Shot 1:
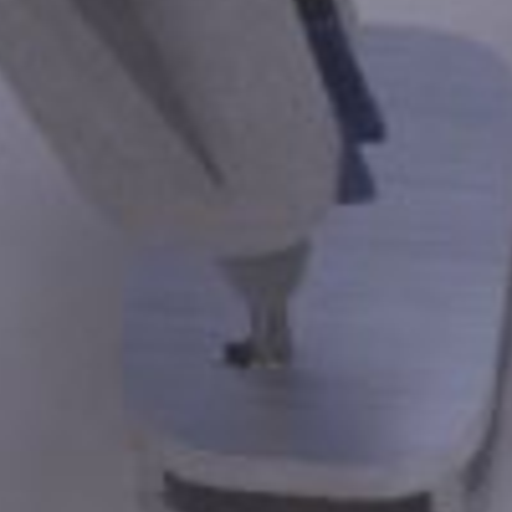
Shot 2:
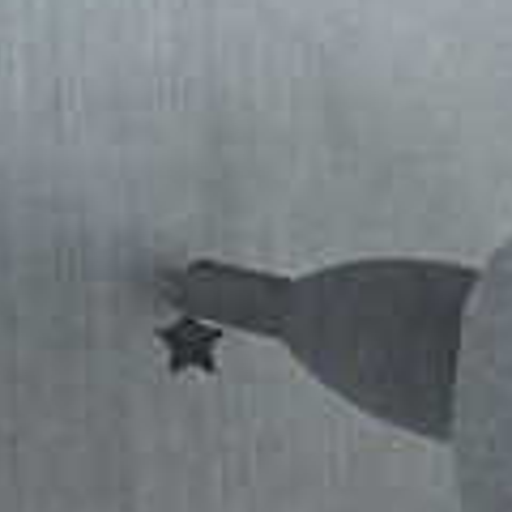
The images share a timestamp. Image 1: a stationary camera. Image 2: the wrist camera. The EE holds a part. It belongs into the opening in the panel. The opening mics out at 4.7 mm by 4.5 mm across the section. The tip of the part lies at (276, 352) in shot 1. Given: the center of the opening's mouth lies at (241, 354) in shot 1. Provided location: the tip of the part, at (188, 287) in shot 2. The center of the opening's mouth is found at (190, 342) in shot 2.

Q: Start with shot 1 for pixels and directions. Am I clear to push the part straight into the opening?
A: No. Swing the part's rear end 2.0 degrees to the right and 6.3 degrees further from the camera, pivoting on its leading end. Twist it 19.6 degrees anticlockwise, as seen from its rear end. Move the part 3.4 mm to the left and 0.6 mm further from the camera. Then slide it straight in.
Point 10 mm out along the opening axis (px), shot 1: (234, 288)
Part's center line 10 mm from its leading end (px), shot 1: (268, 296)
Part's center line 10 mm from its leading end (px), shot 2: (299, 315)
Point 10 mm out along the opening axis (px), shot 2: (282, 372)
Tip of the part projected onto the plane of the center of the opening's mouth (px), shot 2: (184, 286)
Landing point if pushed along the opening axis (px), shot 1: (277, 356)
